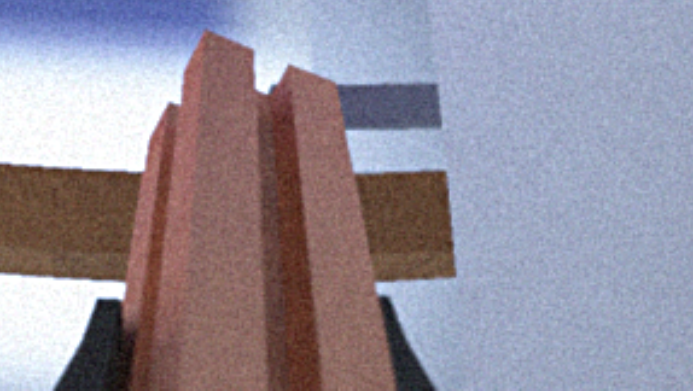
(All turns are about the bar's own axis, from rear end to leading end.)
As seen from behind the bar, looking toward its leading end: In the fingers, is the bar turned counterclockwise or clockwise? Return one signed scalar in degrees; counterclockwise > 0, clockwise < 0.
-25.6
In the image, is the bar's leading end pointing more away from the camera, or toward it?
Away
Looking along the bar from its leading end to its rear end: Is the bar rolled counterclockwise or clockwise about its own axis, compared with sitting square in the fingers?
Counterclockwise
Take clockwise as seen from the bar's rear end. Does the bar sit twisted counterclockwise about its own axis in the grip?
No
